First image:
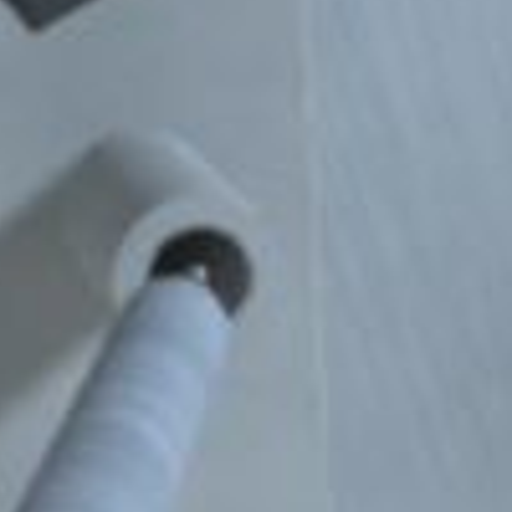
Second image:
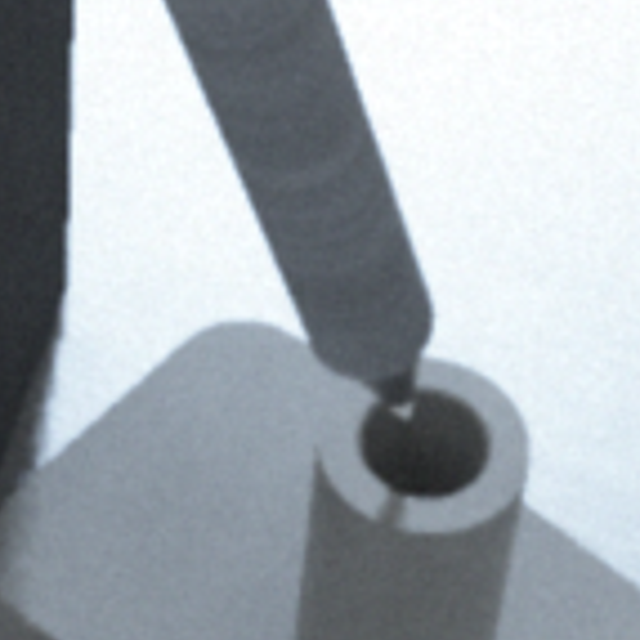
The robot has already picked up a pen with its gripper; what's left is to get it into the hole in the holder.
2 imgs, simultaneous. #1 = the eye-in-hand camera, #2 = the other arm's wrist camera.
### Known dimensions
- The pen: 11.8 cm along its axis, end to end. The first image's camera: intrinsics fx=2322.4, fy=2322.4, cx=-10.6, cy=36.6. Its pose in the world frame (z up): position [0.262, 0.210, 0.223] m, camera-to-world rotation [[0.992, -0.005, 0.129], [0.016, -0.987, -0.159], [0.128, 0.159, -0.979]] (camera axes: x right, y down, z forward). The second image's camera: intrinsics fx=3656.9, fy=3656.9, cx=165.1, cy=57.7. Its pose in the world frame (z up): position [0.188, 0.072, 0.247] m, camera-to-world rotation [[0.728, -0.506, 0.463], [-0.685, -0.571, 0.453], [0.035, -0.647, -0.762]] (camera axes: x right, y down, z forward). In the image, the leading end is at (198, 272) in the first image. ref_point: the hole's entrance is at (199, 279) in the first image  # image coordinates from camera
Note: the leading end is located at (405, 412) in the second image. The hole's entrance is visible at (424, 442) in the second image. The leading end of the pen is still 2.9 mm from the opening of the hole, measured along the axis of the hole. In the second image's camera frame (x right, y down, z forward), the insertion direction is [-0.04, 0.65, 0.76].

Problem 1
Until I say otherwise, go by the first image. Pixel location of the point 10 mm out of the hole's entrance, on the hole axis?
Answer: (226, 312)

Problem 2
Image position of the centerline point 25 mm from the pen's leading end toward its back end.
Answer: (158, 364)

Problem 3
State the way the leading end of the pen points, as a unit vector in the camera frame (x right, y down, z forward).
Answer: [0.20, -0.17, 0.96]

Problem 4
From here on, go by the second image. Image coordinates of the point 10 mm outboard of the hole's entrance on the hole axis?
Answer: (437, 358)

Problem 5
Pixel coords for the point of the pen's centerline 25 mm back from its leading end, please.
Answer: (351, 271)

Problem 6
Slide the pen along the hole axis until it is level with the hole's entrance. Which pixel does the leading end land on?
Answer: (401, 436)

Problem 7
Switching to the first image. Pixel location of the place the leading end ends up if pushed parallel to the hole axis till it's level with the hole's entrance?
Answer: (191, 263)

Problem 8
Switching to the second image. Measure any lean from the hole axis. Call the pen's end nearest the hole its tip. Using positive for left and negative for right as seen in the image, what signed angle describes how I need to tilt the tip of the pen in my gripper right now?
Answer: 11°

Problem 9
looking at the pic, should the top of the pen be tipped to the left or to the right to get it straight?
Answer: right

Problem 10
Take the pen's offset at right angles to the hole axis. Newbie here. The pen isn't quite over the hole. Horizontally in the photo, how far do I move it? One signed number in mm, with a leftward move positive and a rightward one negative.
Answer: -1.6 mm

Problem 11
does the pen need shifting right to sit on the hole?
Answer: yes

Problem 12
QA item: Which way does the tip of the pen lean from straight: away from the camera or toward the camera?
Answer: The tip leans 16° away from the camera.

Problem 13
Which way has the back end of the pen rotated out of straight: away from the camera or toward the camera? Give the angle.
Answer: Toward the camera, 16°

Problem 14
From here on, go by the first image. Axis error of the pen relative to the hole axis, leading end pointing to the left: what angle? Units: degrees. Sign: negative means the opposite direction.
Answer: -19

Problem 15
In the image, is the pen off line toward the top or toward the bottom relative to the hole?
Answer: Toward the top

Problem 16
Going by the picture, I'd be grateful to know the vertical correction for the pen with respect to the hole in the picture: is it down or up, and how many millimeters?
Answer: Down, 1.4 mm
